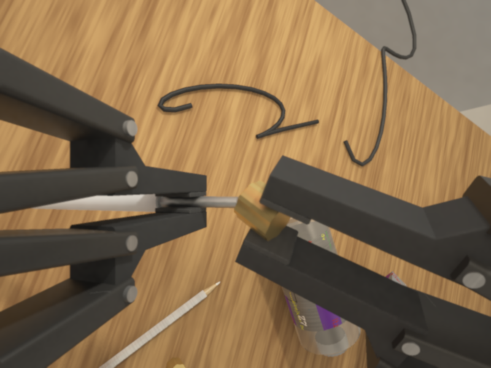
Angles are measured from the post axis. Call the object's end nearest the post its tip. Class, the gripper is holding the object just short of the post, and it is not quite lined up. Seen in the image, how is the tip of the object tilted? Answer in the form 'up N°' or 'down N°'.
up 32.0°
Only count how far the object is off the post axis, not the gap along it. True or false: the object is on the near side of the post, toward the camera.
True
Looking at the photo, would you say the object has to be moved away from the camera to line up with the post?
Yes
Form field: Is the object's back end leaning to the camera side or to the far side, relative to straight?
The back end leans 14.7° to the camera side.
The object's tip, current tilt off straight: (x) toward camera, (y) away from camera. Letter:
y
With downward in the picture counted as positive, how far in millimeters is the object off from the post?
-1.5 mm
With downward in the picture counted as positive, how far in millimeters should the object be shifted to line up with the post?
+1.5 mm
